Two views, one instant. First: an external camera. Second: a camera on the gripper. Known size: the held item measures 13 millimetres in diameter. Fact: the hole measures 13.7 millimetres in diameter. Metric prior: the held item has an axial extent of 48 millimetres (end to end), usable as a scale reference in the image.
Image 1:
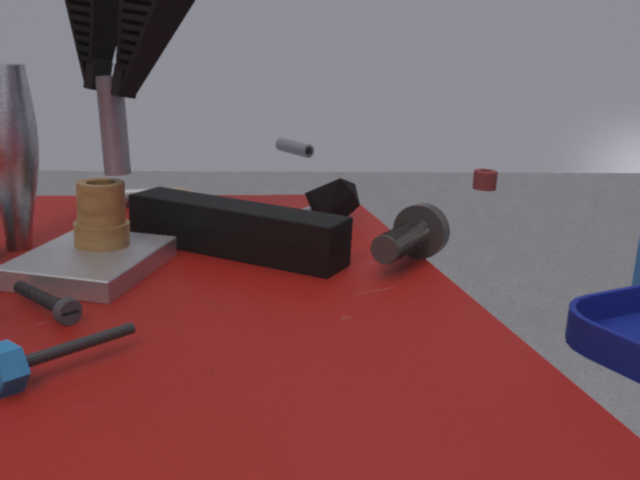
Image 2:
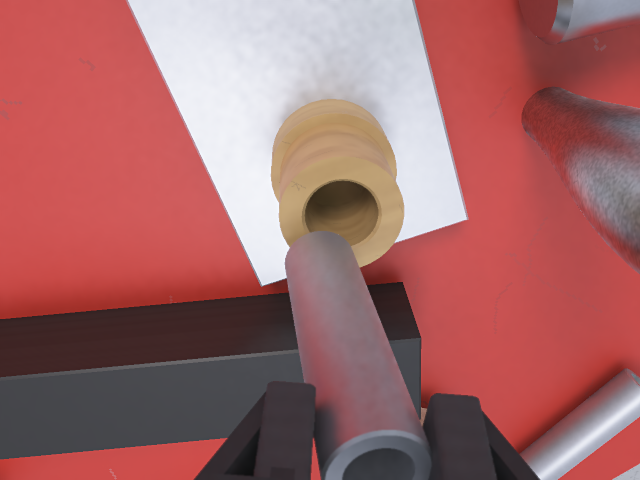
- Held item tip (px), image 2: (319, 262)
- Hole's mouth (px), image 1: (100, 182)
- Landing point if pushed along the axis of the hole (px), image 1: (118, 181)
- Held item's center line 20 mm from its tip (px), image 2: (337, 326)

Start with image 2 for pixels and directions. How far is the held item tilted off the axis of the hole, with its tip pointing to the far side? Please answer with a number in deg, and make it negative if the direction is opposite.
-0.7
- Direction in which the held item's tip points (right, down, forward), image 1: [0.03, 0.97, 0.22]

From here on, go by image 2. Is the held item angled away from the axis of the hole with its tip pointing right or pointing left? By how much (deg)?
5.1 degrees left

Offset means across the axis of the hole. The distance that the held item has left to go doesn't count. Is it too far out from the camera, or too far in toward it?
Too far out from the camera, 7.0 mm.

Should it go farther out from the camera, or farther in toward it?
Farther in toward the camera, 7.0 mm.
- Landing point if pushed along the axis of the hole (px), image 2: (318, 253)
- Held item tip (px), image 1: (117, 174)
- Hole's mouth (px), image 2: (341, 216)

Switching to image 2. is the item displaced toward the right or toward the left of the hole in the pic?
toward the left

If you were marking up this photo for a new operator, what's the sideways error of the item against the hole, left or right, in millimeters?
Left, 5.3 mm
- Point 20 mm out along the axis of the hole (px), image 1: (99, 141)
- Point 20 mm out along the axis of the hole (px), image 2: (352, 272)

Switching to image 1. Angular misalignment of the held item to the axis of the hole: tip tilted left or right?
Right

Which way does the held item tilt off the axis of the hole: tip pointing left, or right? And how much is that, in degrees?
3.6 degrees right
